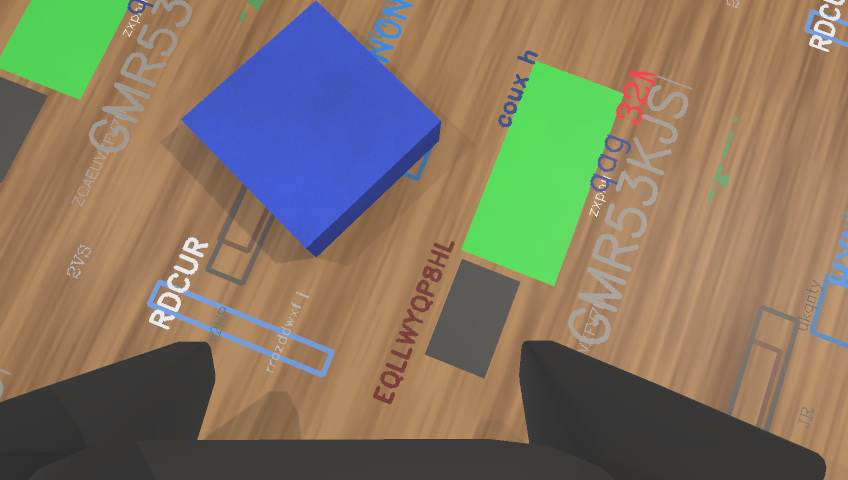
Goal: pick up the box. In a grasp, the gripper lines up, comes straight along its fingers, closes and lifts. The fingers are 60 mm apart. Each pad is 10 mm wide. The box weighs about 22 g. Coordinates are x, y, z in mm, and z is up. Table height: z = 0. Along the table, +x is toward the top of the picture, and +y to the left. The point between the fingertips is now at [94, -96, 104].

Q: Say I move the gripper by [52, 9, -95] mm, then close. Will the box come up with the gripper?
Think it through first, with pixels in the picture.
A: Open fingertips: [282, 207] and [448, 207]
Their height above the table: 10 mm
Way in: a finger hits the box at [273, 213].
Answer: No

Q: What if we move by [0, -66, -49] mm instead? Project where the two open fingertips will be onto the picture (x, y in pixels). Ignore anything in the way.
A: [512, 356] and [730, 356]

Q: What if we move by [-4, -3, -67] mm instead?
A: [295, 369] and [495, 369]
